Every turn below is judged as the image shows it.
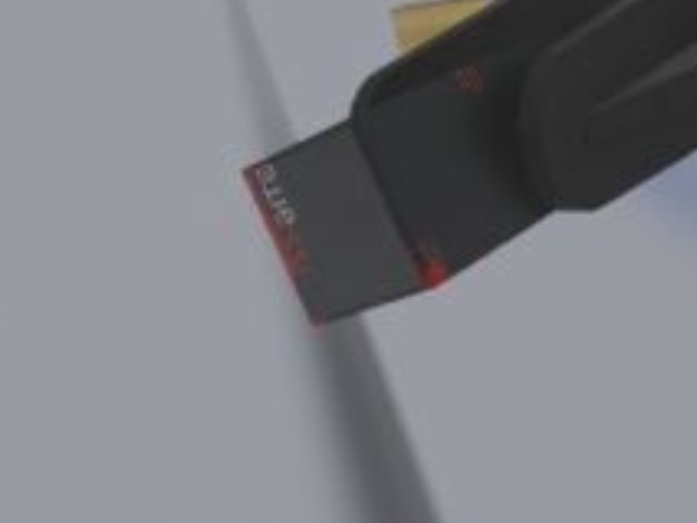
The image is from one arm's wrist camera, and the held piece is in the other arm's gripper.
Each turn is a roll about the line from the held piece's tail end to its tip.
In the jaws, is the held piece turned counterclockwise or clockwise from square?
counterclockwise
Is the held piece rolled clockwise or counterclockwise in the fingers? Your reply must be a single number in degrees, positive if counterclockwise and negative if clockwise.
15
